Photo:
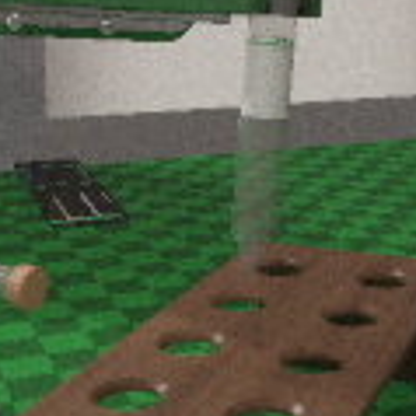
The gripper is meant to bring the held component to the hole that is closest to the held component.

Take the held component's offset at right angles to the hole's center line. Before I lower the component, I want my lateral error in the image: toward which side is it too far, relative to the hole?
The right.
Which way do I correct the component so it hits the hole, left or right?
left
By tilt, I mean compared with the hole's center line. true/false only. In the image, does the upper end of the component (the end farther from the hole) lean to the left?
false
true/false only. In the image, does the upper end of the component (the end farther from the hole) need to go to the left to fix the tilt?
true
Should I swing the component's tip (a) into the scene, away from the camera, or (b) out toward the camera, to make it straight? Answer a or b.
a
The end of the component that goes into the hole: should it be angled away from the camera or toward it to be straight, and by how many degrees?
Away from the camera, 4°
